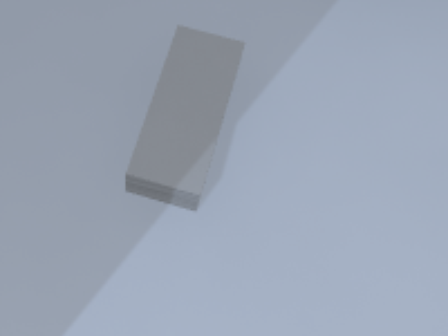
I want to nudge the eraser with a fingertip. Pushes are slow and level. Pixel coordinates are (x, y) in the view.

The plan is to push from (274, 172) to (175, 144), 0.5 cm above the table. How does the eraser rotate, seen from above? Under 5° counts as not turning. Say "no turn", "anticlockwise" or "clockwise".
clockwise
